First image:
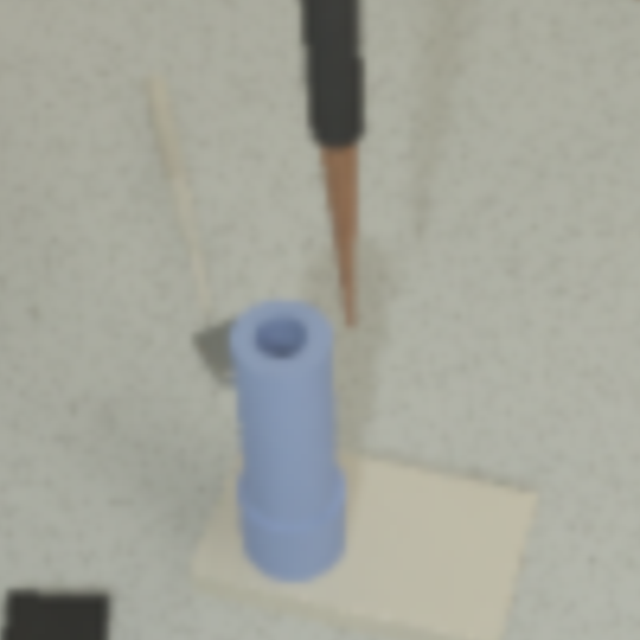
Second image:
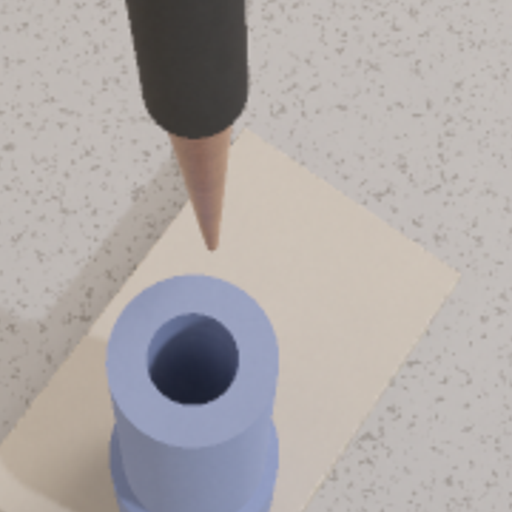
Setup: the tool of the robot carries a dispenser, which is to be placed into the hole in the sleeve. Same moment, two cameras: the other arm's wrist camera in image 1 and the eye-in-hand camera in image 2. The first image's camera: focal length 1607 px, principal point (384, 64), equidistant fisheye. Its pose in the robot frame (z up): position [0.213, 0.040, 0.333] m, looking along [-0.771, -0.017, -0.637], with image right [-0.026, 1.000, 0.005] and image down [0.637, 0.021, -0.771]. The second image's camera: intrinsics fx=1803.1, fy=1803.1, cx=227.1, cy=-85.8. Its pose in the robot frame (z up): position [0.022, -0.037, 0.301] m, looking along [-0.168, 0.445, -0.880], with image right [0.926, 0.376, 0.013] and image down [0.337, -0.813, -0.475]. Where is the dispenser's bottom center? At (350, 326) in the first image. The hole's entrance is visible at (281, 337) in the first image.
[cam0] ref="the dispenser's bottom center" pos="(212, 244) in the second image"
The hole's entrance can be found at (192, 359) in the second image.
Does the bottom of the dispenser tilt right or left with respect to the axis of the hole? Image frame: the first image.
Right

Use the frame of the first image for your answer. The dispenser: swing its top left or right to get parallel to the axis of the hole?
Right

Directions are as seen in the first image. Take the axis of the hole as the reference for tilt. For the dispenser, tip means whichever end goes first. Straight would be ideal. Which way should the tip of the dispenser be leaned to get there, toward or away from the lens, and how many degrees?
Away from the lens, 2°

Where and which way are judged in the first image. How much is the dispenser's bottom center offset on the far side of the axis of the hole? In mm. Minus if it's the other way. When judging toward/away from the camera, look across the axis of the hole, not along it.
2.0

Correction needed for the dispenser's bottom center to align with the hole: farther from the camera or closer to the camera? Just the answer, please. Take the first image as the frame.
Closer
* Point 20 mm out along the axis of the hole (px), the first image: (277, 270)
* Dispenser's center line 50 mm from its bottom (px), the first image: (338, 142)
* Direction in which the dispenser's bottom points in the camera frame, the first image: [0.03, 0.79, 0.62]
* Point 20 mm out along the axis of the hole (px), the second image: (192, 312)
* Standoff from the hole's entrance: 0.2 mm
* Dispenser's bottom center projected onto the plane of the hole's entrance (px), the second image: (212, 245)
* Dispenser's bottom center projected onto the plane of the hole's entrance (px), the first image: (350, 327)

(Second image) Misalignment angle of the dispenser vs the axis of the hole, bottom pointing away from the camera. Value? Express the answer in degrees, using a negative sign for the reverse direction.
1

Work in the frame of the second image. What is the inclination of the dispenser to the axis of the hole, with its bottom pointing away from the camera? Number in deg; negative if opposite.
1
